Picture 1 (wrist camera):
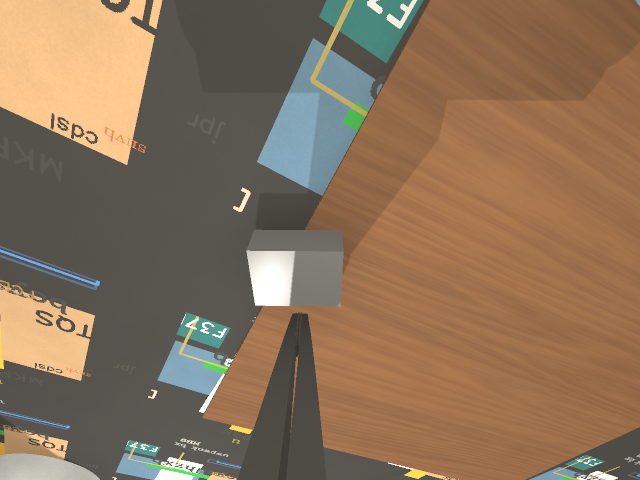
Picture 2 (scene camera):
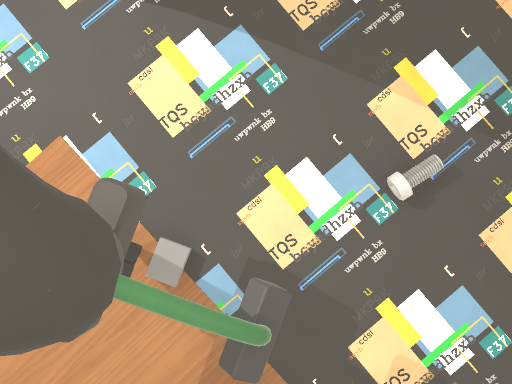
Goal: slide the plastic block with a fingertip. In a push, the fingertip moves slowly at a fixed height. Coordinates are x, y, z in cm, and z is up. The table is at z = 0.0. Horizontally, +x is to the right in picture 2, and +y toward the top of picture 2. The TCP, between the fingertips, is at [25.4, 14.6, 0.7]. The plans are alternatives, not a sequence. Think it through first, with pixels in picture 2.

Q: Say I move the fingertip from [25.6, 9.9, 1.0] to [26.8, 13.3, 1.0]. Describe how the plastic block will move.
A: Center of mass: [168, 261]
Path: [136, 302] to [151, 264]
Looking along the push, its line passes 1.3 cm left of the center of mass.
Pushing on the left turns it clockwise.
Answer: It slides, and turns clockwise by about 20° (seen from above).

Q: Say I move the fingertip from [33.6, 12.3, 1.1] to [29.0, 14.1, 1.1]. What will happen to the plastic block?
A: Center of mass: [168, 261]
Path: [228, 275] to [175, 254]
Looking along the push, its line passes 0.8 cm right of the center of mass.
Pushing on the right turns it counterclockwise.
Answer: It slides, and turns counterclockwise by about 20° (seen from above).

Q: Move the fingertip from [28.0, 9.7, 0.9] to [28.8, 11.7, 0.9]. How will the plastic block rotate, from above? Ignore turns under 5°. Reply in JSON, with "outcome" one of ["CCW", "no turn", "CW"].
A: Center of mass: [168, 261]
Path: [164, 304] to [173, 282]
Looking along the push, its line passes 1.1 cm right of the center of mass.
Pushing on the right turns it counterclockwise.
Answer: {"outcome": "CCW"}

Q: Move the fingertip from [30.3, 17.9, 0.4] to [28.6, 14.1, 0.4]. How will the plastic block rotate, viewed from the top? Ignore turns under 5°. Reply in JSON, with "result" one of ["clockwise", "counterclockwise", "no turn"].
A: Center of mass: [168, 261]
Path: [192, 213] to [172, 254]
The line of the push goes through the center of mass.
That leaves almost no lever to turn it.
Answer: {"result": "no turn"}

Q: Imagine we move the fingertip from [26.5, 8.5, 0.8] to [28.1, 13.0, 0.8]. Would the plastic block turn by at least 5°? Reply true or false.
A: Center of mass: [168, 261]
Path: [147, 318] to [166, 266]
The line of the push goes through the center of mass.
That leaves almost no lever to turn it.
Answer: false

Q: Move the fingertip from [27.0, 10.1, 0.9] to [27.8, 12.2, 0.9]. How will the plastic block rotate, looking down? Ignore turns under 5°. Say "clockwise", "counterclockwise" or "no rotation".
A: Center of mass: [168, 261]
Path: [153, 300] to [162, 277]
The line of the push goes through the center of mass.
That leaves almost no lever to turn it.
Answer: no rotation
